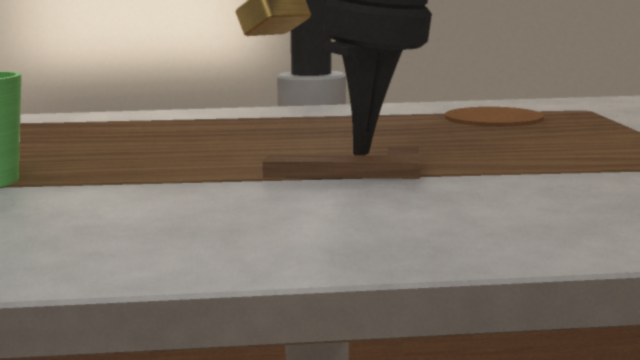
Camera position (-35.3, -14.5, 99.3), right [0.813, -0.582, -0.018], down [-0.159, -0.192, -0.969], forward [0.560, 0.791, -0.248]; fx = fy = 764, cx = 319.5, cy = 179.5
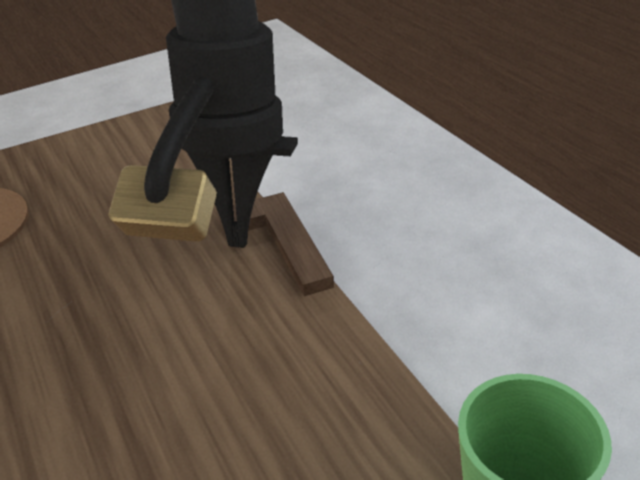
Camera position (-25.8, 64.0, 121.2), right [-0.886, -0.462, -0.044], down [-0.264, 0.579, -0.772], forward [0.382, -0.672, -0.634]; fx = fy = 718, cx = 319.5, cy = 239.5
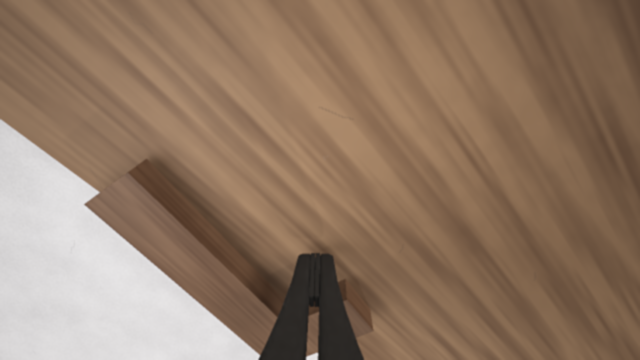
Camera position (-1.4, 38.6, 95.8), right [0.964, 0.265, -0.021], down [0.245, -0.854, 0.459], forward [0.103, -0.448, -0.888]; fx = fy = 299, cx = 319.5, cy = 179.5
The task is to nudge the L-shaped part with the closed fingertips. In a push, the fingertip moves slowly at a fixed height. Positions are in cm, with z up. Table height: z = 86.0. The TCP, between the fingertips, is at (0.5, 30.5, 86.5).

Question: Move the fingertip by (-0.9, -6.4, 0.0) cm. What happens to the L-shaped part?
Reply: It slides, and turns clockwise by about 35° (seen from above).

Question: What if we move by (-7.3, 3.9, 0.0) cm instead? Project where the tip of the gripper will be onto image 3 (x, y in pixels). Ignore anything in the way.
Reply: (127, 116)

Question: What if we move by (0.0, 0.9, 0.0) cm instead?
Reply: (321, 241)
